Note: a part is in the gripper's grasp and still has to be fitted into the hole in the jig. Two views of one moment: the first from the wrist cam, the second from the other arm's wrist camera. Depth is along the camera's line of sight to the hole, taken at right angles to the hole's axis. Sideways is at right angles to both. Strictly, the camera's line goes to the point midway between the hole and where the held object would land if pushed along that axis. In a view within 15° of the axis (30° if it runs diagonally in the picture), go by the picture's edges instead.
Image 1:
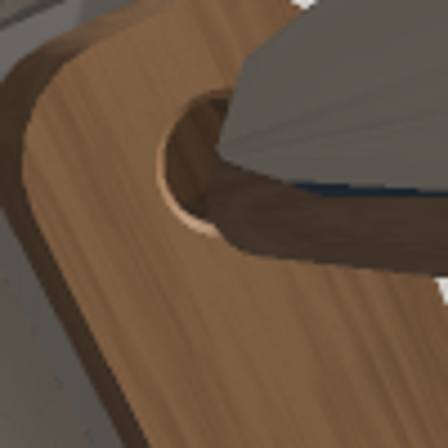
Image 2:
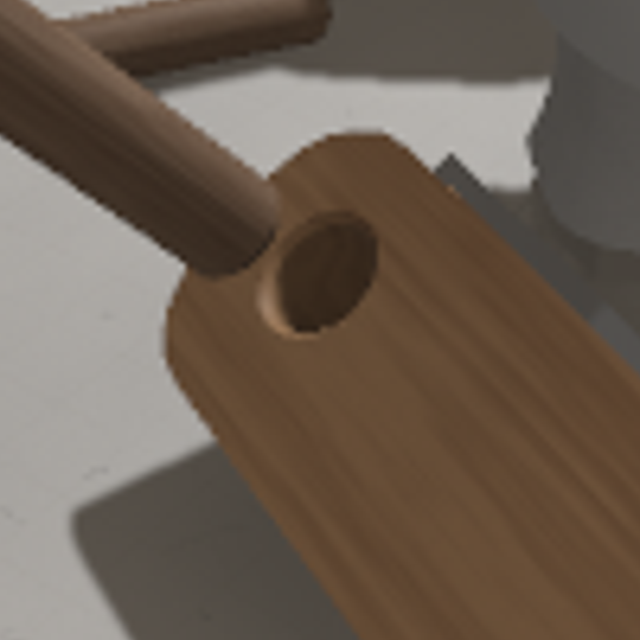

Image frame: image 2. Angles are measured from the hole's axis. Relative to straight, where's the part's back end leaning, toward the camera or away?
It's leaning away from the camera.
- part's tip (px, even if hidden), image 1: (263, 194)
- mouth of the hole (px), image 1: (228, 162)
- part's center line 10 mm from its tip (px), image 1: (295, 192)
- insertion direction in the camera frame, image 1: [-0.46, -0.11, 0.88]
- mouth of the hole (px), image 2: (317, 273)
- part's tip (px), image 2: (248, 238)
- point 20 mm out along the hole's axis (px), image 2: (191, 171)
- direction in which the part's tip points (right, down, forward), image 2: [0.66, 0.36, 0.66]
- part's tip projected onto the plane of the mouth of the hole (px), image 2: (313, 290)
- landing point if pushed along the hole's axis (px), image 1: (221, 181)
